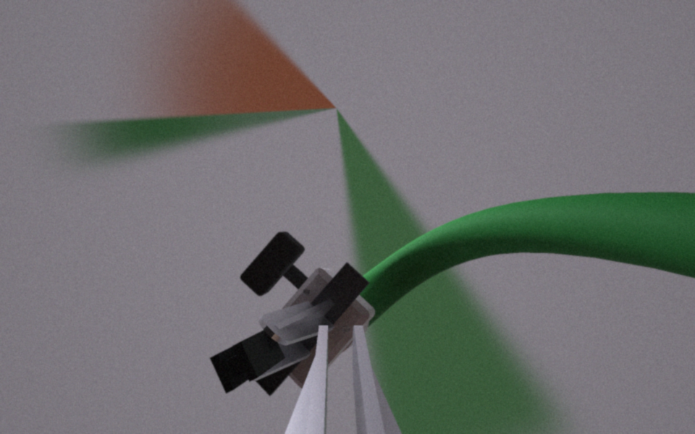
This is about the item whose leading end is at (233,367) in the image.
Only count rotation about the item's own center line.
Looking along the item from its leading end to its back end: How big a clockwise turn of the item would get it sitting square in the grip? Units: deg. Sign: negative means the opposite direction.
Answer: -21

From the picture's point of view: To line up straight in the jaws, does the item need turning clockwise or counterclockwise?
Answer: counterclockwise

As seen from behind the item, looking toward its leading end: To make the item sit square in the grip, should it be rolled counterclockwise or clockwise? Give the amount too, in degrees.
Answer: 21° clockwise

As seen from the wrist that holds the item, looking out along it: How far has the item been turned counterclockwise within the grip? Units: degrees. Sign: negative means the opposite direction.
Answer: 21
